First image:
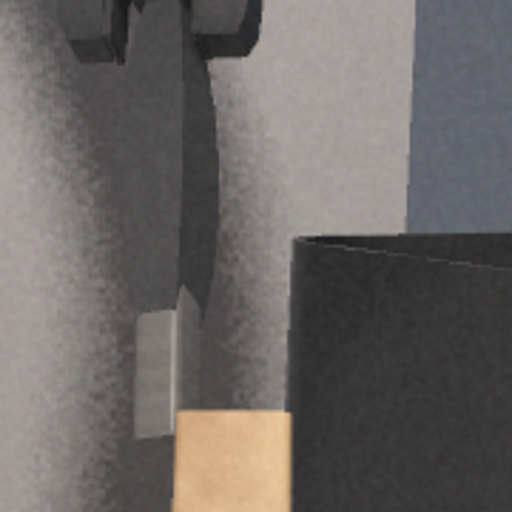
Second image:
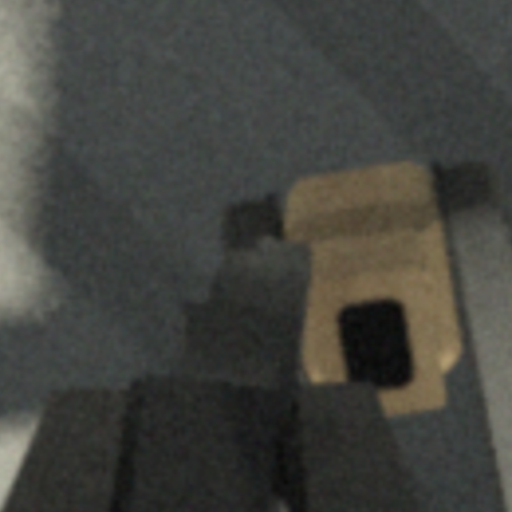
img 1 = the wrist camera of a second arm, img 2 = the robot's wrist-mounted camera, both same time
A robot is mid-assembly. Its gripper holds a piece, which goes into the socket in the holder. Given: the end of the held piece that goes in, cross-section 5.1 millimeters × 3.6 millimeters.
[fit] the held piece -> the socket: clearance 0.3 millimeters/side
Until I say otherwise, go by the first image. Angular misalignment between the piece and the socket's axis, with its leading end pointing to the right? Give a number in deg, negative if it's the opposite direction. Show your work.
Leading end at (166, 450)
30 mm back along its center line: (171, 95)
If it were straight, that would be at (181, 76)
The difference has a component of 9.8 px to the left
At about 12.87 px/mm, that's 9.8 / 12.87 = 0.8 mm
Its rear end leans asin(0.8 / 30) = 2° that way, so its leading end points to the right
Answer: +2
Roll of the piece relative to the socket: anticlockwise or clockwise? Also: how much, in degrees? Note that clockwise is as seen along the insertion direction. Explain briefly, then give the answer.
Across its leading end, its midline runs from (142, 453) to (190, 446)
Matched to the socket, that would run from (141, 450) to (191, 449)
So it's rolled about 15° clockwise
Answer: 15° clockwise
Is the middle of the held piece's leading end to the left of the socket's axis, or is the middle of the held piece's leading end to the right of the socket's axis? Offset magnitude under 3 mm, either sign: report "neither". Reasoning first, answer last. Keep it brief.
Leading end at (166, 450), socket at (235, 433)
Gap along the axis ≈ 0.4 mm
Pushed straight in, it lands at (166, 455)
Its miss has a component of 68.7 px to the left
Scale that way ≈ 14.58 px/mm
Offset = 68.7 / 14.58 = 4.7 mm
Answer: Left
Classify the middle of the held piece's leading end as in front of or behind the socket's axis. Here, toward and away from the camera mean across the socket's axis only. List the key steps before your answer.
The first image: leading end at (166, 450), socket at (235, 433)
The second image: leading end at (282, 281), socket at (375, 345)
Let g be the gap along the axis, d the offset away from the first image's camera, and s the offset to the right in the first image
s ≈ -4.7 mm
In the first image it looks -1.3 mm out along the axis: 0.95 g - 0.31 d - 0.01 s = -1.3
In the second image it looks -4.3 mm out along the axis: 0.29 g - 0.94 d - 0.15 s = -4.3
Solving: g = 0.4 mm, d = 5.4 mm
Answer: Behind
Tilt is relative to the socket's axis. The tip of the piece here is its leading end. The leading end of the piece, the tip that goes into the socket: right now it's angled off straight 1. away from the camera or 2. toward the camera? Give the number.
2
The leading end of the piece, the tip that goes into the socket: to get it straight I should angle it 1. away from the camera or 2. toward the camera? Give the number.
1
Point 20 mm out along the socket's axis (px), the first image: (242, 167)
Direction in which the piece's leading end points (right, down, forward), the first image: [0.01, 0.86, -0.50]
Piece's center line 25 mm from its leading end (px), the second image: (251, 370)
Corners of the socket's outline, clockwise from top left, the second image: (335, 306), (401, 296), (416, 385), (350, 395)
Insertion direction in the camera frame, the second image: [0.03, -0.11, 0.99]
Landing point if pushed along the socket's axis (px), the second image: (282, 279)
